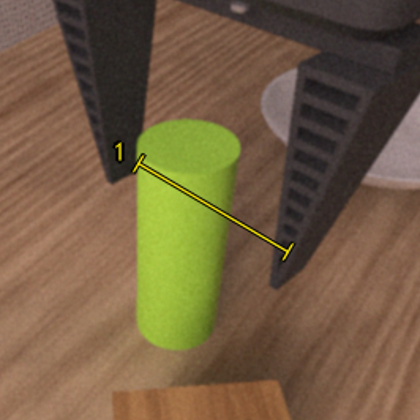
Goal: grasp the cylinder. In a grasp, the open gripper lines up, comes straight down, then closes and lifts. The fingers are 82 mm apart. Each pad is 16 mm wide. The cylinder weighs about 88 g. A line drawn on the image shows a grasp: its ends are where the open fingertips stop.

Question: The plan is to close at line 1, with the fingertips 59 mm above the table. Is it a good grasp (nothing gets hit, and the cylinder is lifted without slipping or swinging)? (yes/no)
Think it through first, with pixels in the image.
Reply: Open fingertips: [138, 163] and [287, 251]
Way in: clear.
The fingers overlap it by 34 mm from their tips.
Width at the pads: 35 mm
Once gripped, the pads press on it about 10° from head-on.
Weight: about 88 g
Center of mass: [181, 244], 14 mm horizontally from the middle of where it's gripped
The pads can hold that.
Answer: yes
